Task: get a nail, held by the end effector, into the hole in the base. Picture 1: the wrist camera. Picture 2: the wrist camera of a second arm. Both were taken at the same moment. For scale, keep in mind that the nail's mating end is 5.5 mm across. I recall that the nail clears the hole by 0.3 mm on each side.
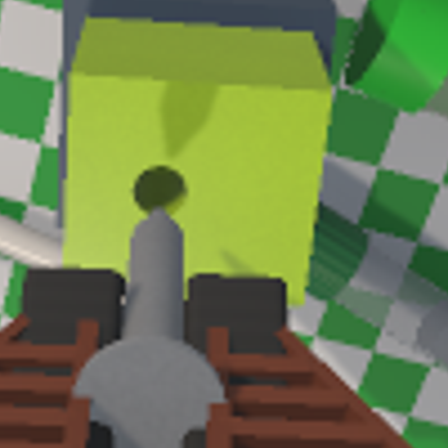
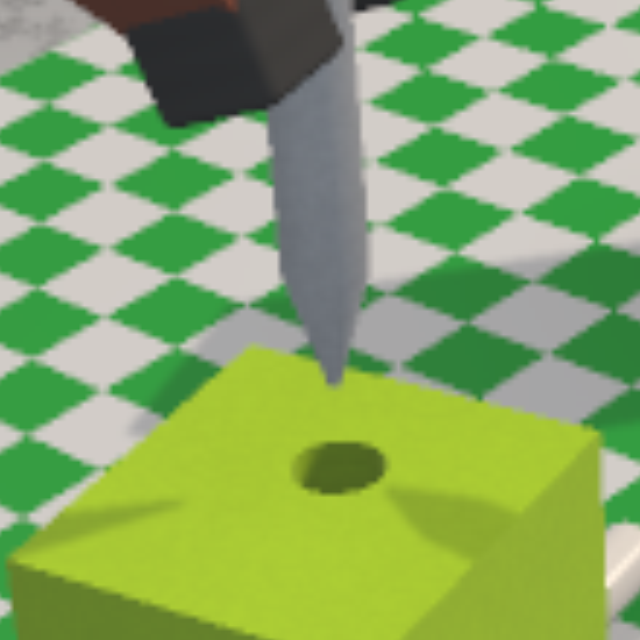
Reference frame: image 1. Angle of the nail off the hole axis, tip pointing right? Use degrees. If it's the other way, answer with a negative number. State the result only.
0
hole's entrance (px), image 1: [160, 191]
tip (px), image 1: [159, 210]
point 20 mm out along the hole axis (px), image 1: [156, 265]
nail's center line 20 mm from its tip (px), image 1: [155, 290]
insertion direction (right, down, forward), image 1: [0.04, -0.48, 0.88]
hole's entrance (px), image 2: [338, 467]
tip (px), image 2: [334, 384]
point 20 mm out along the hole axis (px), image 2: [315, 187]
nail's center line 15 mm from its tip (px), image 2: [317, 170]
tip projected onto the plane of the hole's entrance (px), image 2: [341, 468]
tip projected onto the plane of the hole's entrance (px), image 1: [160, 190]
